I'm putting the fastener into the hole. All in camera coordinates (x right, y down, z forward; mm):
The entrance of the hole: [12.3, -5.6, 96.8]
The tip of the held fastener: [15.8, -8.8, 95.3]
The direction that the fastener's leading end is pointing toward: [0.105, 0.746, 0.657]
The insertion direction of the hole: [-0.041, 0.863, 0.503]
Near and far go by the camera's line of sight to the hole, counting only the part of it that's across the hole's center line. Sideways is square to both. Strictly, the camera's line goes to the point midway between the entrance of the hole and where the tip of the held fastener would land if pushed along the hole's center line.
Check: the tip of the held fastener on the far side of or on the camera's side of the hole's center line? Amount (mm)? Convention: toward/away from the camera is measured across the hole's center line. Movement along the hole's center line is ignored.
far side, 1 mm
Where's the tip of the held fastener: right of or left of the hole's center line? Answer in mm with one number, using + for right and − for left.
3
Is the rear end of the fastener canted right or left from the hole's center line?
left
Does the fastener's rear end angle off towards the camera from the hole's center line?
yes
